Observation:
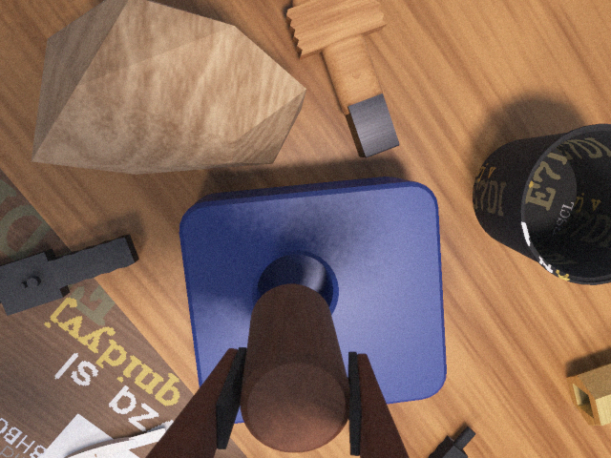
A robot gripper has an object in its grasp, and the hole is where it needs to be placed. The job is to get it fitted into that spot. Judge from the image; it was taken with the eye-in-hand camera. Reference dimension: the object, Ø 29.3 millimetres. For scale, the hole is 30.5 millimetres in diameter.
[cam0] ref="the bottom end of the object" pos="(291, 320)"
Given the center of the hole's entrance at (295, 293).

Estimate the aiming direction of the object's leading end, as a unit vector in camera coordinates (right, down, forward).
[-0.05, -0.23, 0.97]

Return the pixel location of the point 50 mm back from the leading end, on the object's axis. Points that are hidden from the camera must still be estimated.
(295, 392)

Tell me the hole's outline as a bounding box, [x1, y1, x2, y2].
[256, 255, 333, 330]

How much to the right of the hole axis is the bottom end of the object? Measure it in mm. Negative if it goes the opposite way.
-3.9

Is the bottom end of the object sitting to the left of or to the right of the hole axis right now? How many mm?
Left, 3.9 mm

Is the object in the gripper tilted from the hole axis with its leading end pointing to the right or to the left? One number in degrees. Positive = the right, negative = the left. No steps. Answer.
3.0

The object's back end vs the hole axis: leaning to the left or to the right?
Left

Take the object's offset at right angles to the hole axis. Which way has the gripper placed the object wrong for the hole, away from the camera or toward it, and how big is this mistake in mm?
Away from the camera, 4.7 mm.

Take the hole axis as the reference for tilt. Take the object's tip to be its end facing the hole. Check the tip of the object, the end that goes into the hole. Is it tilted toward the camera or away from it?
Toward the camera

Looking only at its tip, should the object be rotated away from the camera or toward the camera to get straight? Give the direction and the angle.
Away from the camera, 3.9°

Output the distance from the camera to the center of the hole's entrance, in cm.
21.0 cm

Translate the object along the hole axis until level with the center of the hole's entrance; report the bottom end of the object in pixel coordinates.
(288, 306)

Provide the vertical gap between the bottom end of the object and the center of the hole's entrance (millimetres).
17.2 mm
